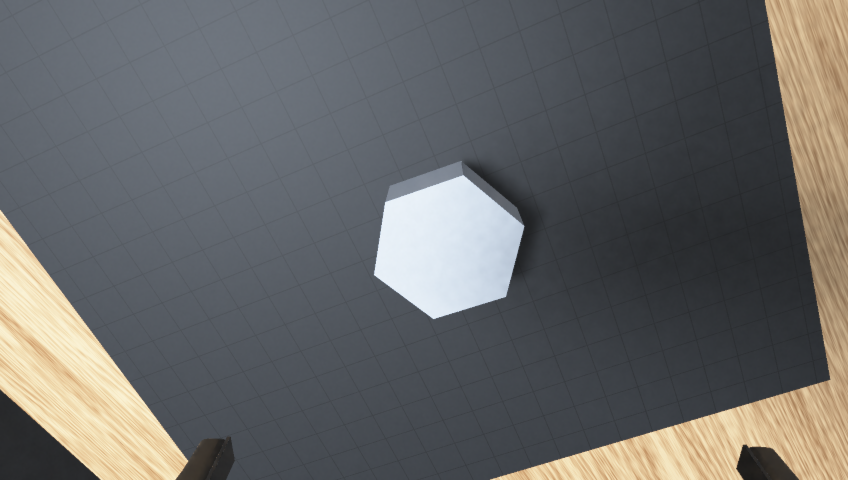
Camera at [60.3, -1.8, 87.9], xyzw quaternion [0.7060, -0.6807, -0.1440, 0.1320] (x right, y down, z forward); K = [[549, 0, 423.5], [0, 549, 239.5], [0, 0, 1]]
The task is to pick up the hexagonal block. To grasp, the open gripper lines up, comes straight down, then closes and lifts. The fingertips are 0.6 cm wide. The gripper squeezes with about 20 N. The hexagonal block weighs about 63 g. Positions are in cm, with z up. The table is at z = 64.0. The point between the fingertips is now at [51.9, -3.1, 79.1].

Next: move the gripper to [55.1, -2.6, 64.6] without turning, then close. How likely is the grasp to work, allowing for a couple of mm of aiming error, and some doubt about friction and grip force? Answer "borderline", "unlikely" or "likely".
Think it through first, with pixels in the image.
Open fingertips: [329, 143] and [572, 144]
Their height above the table: 0.6 cm
Way in: clear.
Between the pads: nothing. They close 0.6 cm to the side of it.
Answer: unlikely

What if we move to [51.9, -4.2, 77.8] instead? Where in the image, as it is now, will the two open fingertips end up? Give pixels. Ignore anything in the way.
[299, 409] and [758, 415]

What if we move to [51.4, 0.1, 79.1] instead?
[85, 459] and [579, 467]

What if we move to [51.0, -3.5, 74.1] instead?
[307, 350] and [659, 354]

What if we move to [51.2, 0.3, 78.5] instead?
[91, 450] and [559, 457]

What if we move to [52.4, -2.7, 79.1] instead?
[212, 431] and [725, 439]

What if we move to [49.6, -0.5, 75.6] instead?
[191, 417] and [560, 423]
